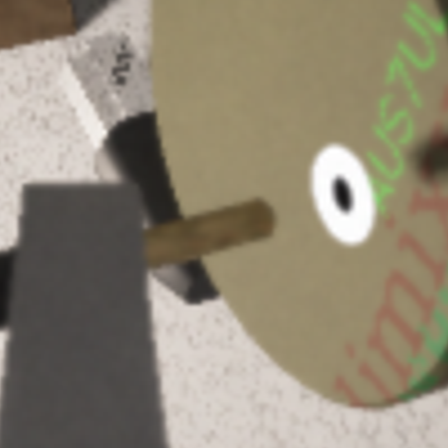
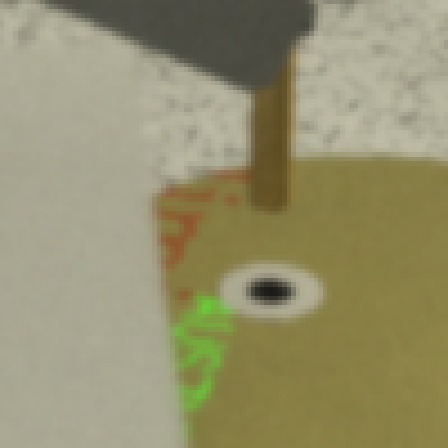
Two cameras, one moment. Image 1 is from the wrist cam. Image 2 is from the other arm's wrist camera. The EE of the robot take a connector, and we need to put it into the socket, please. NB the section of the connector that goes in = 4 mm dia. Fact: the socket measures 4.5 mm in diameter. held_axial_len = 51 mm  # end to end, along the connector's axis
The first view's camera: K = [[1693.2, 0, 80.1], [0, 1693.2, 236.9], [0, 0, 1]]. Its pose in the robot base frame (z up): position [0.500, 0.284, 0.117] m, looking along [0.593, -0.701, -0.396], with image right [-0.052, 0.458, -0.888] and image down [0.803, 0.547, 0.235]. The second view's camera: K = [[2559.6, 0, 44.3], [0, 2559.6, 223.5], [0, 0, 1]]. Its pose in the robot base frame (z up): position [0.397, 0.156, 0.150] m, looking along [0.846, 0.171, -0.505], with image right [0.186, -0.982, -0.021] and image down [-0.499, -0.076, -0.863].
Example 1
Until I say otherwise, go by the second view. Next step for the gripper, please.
It's lined up and straight, so guide it straight in.

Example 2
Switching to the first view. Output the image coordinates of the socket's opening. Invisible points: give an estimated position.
[342, 194]

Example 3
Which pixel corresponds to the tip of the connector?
[267, 216]

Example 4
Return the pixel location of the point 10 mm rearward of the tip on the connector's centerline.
[179, 240]

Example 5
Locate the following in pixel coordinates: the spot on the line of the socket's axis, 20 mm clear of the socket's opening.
[169, 241]

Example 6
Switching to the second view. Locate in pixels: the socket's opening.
[270, 291]

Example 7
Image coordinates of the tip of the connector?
[270, 205]

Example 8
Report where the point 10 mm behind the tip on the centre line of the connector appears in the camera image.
[272, 106]

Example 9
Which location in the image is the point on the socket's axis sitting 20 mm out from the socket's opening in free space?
[275, 97]

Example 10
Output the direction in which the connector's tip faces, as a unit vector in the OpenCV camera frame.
[0.02, 0.86, 0.50]

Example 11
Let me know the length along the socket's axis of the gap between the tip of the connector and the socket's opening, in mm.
9.1

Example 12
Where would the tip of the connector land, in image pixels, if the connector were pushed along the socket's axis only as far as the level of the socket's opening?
[267, 291]

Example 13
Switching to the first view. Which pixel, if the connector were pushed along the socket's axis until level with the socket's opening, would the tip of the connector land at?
[344, 195]
